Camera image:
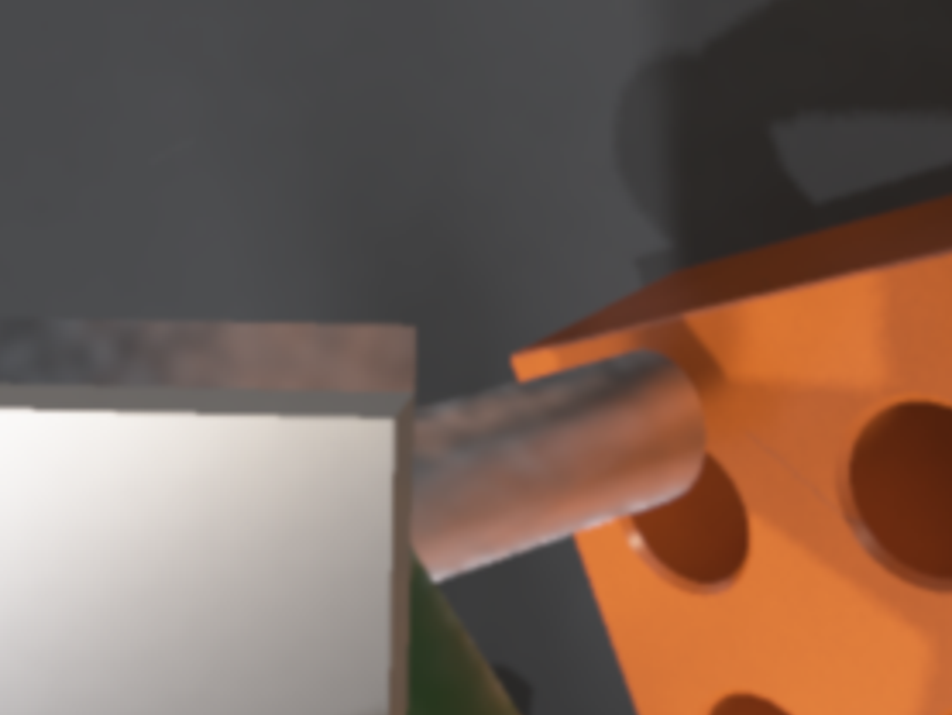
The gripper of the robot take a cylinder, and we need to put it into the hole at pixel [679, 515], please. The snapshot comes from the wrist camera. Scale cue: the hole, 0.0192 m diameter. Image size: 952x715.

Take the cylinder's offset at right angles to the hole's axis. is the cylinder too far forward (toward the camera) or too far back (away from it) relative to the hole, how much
too far forward, 9.9 mm

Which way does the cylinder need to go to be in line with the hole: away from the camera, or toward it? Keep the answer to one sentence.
It needs to go away from the camera.

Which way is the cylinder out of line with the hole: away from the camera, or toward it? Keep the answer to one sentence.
It is out of line toward the camera.

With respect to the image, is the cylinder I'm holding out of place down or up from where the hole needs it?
up

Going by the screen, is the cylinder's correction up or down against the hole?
The correction is down on the screen.

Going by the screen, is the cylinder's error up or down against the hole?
The error is up on the screen.

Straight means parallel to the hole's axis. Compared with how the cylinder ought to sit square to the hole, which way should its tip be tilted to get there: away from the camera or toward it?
Toward it

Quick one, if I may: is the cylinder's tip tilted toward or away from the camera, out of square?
Away

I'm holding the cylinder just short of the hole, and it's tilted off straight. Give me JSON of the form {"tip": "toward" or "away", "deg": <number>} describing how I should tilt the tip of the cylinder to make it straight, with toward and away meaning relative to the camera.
{"tip": "toward", "deg": 3}

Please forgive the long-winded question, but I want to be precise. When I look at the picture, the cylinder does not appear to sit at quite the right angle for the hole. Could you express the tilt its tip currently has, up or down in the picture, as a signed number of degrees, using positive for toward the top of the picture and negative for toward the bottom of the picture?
-9°

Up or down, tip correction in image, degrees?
Up 9°
